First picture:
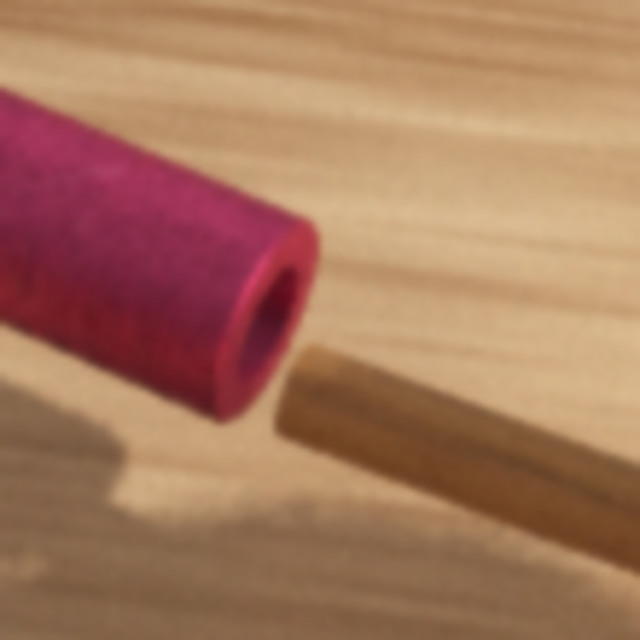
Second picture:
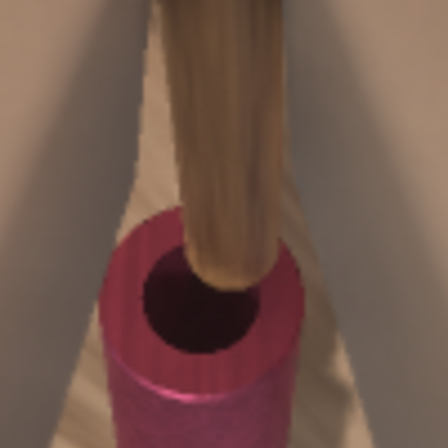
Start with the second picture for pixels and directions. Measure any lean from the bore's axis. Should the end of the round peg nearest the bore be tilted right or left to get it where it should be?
left
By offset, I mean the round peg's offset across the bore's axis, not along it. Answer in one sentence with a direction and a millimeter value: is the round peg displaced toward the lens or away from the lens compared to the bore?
It is displaced 3.4 mm away from the lens.
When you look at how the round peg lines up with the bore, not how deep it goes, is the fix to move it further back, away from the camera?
No
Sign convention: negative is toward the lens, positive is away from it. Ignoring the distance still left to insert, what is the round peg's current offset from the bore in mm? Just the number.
3.4
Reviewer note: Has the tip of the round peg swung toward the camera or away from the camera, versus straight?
The tip has swung 3° away from the camera.
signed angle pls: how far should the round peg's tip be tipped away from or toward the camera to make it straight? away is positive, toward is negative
-3°
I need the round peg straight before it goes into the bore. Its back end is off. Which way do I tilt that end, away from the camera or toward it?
Away from the camera.
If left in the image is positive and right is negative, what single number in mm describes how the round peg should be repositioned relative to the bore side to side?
+3.0 mm
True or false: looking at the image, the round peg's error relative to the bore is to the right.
True
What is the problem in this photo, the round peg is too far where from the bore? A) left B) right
B
